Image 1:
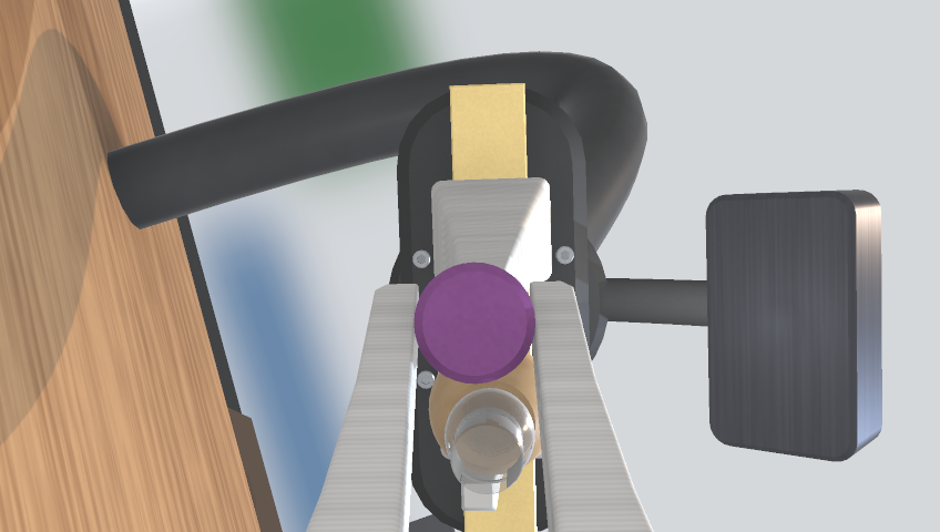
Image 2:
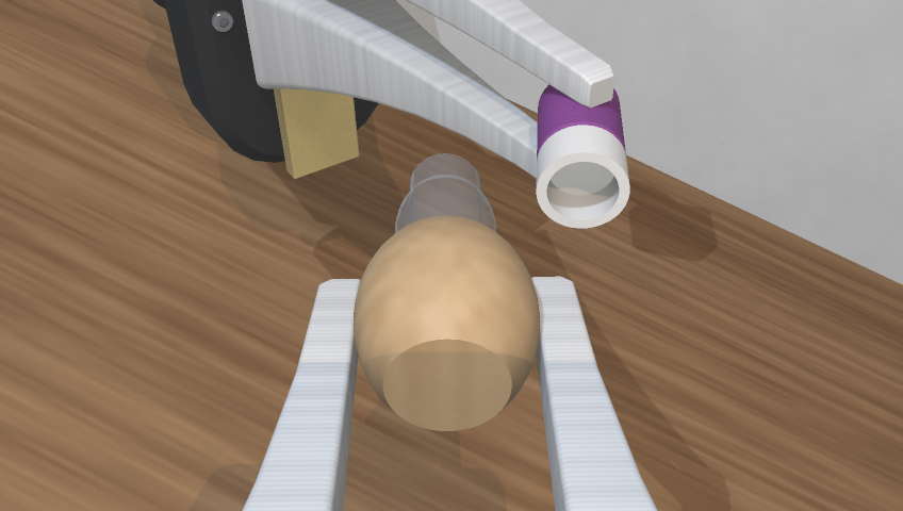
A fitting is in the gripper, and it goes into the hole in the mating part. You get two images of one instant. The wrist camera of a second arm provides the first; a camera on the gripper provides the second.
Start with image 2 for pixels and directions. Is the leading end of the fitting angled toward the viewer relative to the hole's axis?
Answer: no

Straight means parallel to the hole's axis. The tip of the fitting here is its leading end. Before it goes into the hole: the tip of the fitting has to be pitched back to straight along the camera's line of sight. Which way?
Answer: Toward the lens

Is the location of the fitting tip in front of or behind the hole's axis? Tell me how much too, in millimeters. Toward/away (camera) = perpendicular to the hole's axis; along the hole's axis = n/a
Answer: in front, 1 mm

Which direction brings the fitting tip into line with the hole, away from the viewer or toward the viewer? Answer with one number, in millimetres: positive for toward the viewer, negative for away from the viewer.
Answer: -1

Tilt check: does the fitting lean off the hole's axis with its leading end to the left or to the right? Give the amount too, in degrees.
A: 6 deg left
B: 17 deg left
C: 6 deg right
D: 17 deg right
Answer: A

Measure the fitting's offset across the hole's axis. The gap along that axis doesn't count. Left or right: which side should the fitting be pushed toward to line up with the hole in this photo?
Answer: right

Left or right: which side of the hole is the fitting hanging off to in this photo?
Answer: left

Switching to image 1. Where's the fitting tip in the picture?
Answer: [486, 459]

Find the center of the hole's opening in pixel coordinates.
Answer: [474, 314]

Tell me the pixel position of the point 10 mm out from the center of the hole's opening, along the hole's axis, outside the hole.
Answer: [474, 311]

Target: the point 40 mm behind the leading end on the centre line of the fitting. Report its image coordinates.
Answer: [494, 392]

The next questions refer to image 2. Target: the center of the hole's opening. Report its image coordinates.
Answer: [582, 191]

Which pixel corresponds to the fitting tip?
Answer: [445, 182]

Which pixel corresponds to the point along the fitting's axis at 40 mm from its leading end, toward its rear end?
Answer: [447, 383]

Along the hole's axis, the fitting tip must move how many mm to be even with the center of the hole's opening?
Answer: 1 mm

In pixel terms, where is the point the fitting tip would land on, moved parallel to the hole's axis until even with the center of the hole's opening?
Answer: [445, 179]

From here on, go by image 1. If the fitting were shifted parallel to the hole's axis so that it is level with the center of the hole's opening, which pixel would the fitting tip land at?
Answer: [486, 460]

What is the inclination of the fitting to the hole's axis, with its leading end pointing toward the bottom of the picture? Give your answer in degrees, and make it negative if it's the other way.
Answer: +6

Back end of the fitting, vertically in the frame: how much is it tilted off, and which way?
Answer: 6°, up
